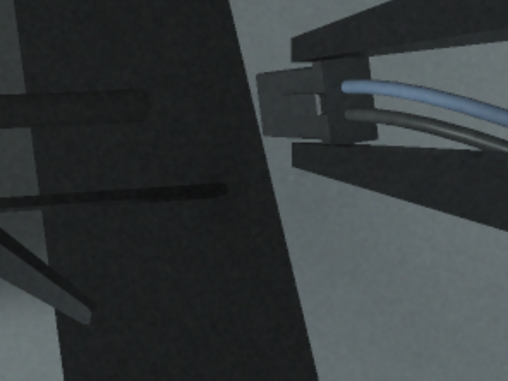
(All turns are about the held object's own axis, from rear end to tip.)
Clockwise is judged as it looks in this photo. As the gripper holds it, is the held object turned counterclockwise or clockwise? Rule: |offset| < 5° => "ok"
counterclockwise

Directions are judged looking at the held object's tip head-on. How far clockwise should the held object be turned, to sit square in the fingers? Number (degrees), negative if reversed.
-6.9

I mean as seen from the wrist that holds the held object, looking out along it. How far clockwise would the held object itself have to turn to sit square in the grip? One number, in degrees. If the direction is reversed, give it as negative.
6.9
